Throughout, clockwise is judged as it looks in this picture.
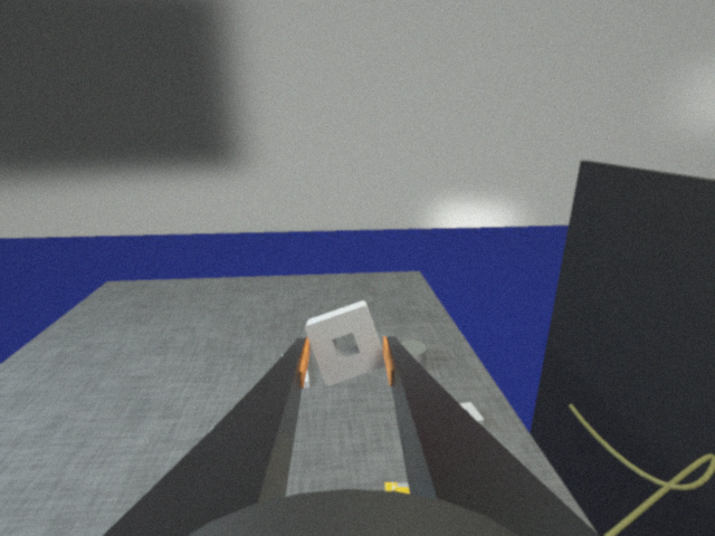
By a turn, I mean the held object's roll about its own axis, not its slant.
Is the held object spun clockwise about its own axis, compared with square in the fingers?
no
